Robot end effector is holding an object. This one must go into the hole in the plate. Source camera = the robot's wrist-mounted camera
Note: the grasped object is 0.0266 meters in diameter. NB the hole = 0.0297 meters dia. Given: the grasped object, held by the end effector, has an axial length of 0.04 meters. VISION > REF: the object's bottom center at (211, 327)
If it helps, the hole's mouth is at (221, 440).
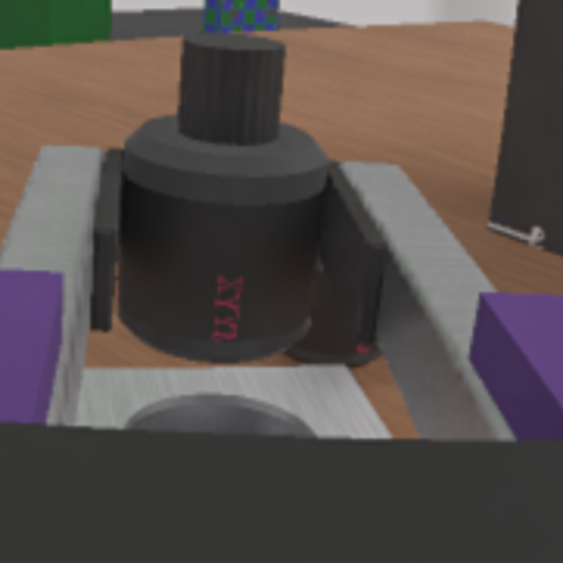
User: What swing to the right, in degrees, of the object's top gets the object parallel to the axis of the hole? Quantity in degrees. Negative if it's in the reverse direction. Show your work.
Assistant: Bottom at (211, 327)
30 mm back along its center line: (229, 114)
If it were straight, that would be at (228, 114)
The difference has a component of 0.2 px to the right
At about 7.74 px/mm, that's 0.2 / 7.74 = 0.0 mm
Its top leans asin(0.0 / 30) = 0° that way
So: 0
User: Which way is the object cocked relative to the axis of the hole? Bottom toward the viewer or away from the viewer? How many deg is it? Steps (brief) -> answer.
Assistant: If it were straight, the object would be seen about 66° from end-on
It's seen about 66° from end-on
Its top leans 66 - 66 = 0°
So: 0 degrees
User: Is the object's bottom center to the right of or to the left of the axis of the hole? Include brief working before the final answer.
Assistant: Bottom at (211, 327), hole at (221, 440)
Gap along the axis ≈ 19.2 mm
Pushed straight in, it lands at (200, 447)
Its miss has a component of 20.5 px to the left
Scale that way ≈ 6.83 px/mm
Offset = 20.5 / 6.83 = 3.0 mm
So: left
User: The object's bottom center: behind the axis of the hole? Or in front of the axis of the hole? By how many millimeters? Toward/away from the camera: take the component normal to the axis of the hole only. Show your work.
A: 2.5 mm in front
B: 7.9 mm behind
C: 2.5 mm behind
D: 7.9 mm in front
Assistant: Bottom at (211, 327), hole at (221, 440)
Gap along the axis ≈ 19.2 mm
Pushed straight in, it lands at (200, 447)
Its miss has a component of 8.6 px toward the viewer
Scale that way ≈ 3.42 px/mm
Offset = 8.6 / 3.42 = 2.5 mm
So: A
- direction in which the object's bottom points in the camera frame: [-0.04, 0.95, 0.31]
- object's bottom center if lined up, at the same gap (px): (233, 322)
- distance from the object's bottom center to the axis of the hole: 3.9 mm
